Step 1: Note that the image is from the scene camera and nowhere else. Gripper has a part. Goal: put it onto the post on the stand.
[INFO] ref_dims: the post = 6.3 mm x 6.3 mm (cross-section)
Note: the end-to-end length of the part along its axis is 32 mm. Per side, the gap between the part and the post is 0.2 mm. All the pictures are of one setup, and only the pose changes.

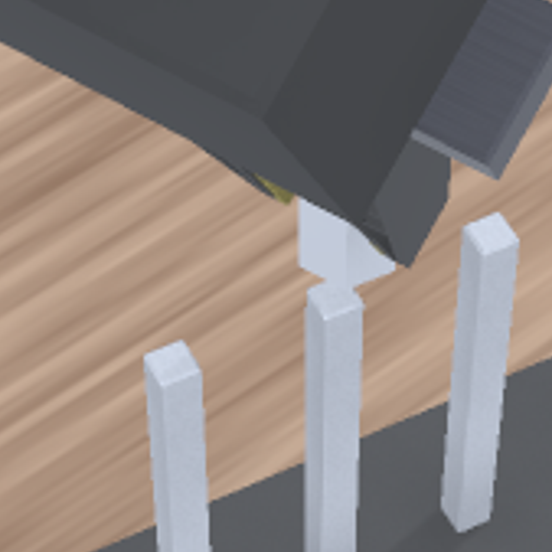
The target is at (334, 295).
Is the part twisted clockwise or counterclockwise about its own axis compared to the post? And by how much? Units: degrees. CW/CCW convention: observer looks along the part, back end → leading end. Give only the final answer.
clockwise, 1°

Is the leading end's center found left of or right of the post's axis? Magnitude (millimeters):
right, 1.7 mm

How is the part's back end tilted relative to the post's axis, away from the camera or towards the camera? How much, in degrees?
0°

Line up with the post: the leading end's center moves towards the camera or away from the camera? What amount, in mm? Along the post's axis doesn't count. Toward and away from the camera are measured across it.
towards, 0.6 mm

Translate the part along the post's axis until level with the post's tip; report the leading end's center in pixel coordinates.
(347, 292)

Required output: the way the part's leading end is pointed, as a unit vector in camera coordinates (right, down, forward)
[-0.05, 0.55, 0.83]

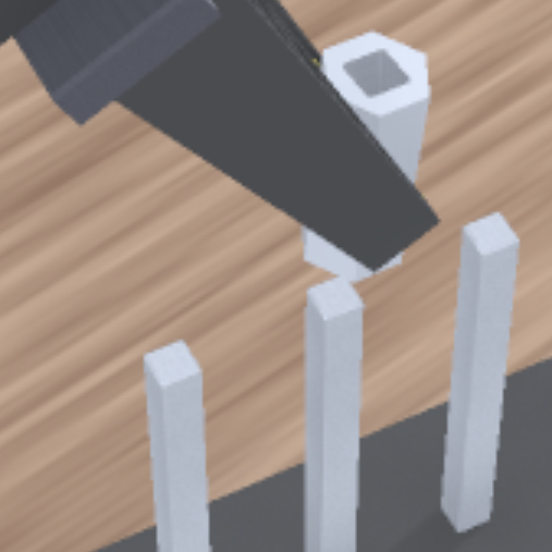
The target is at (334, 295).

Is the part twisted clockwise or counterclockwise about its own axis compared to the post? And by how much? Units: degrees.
counterclockwise, 5°

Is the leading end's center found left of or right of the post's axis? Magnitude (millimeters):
right, 2.1 mm

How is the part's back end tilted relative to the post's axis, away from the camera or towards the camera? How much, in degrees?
away, 3°

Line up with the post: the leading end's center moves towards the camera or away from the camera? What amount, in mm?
away, 4.1 mm

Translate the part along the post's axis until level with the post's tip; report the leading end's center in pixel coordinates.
(348, 318)

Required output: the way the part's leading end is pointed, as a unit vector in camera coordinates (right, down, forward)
[-0.13, 0.60, 0.79]

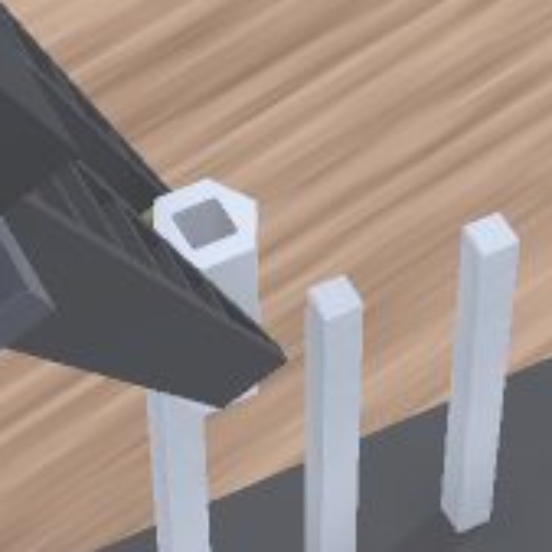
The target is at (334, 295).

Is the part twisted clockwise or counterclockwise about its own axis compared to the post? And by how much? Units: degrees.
counterclockwise, 1°

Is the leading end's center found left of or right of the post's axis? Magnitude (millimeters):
left, 17.7 mm

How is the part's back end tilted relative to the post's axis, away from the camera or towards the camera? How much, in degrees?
0°

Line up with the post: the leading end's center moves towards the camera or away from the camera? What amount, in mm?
away, 14.7 mm

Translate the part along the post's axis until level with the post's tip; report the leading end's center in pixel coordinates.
(211, 378)

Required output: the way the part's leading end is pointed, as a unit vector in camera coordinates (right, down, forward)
[-0.05, 0.55, 0.83]

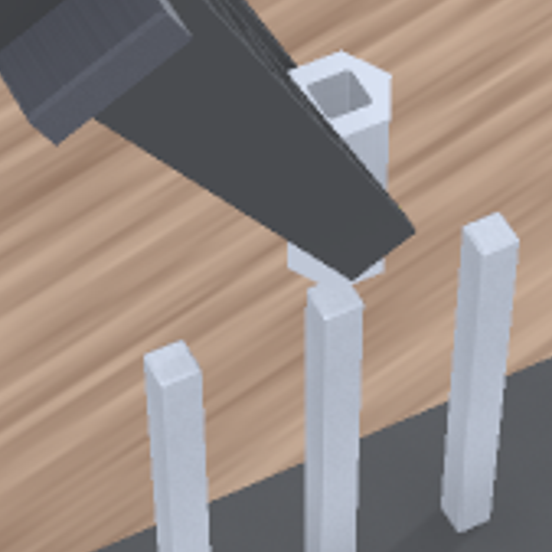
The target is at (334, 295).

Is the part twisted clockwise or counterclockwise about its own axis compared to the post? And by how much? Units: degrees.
0°

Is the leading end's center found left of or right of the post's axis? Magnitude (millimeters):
right, 0.1 mm

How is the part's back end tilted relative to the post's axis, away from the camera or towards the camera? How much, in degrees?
0°

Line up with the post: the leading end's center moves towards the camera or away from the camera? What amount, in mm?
0.0 mm

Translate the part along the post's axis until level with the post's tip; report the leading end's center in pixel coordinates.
(335, 295)

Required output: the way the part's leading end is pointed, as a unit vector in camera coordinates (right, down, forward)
[-0.05, 0.55, 0.83]

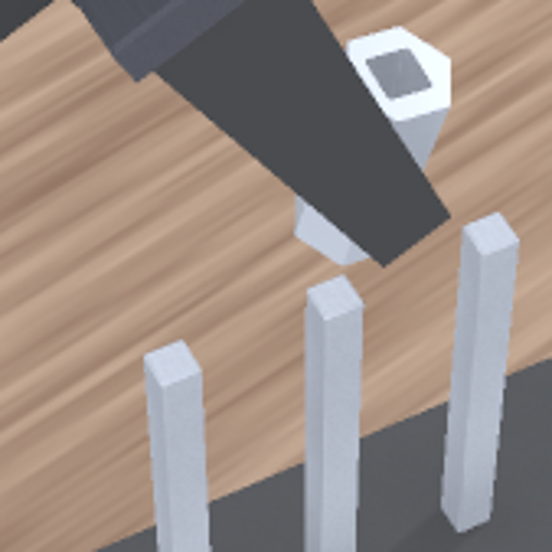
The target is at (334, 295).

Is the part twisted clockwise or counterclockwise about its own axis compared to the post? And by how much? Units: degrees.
counterclockwise, 1°

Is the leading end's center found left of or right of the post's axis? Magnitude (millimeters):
right, 0.9 mm

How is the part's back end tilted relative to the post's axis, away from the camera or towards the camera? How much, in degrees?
towards, 3°

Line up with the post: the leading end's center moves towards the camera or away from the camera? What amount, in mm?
away, 4.8 mm

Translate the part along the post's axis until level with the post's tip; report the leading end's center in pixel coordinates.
(340, 322)

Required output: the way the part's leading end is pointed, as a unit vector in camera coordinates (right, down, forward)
[-0.25, 0.49, 0.83]

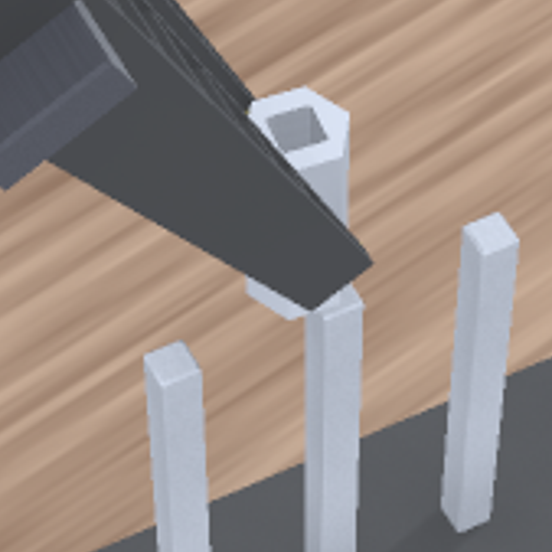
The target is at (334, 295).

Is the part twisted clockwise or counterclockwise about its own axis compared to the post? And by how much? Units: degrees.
clockwise, 6°

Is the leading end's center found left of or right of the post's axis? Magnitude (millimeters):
left, 5.5 mm

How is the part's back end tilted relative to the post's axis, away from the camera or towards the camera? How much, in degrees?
0°

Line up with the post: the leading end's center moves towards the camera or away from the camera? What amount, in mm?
towards, 1.4 mm

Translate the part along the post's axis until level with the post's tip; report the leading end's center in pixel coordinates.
(296, 287)

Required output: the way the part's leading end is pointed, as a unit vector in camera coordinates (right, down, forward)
[-0.05, 0.55, 0.83]

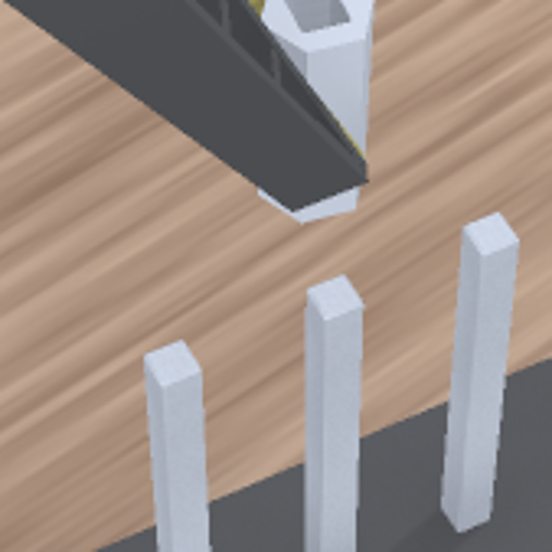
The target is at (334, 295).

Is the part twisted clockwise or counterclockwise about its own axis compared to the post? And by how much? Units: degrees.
clockwise, 7°

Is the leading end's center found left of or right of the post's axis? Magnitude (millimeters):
left, 3.5 mm

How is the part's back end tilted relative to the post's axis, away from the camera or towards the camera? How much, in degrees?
away, 2°

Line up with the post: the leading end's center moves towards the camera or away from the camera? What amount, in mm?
away, 1.7 mm

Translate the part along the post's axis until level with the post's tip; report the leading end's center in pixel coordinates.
(310, 304)

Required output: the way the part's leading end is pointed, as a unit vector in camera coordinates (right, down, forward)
[-0.07, 0.58, 0.81]

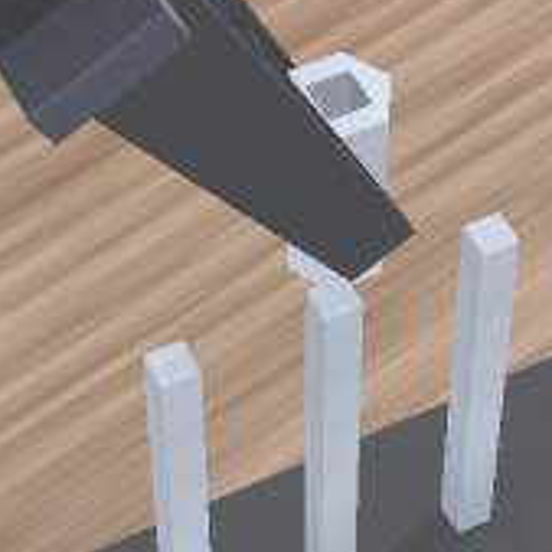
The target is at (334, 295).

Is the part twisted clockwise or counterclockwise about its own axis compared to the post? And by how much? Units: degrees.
0°

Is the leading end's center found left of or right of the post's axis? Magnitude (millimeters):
0.0 mm

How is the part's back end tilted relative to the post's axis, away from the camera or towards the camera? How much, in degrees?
0°

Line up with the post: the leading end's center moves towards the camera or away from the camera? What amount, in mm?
0.0 mm

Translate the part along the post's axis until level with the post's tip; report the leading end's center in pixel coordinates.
(334, 295)

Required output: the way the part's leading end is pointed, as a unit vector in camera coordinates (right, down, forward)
[-0.05, 0.55, 0.83]
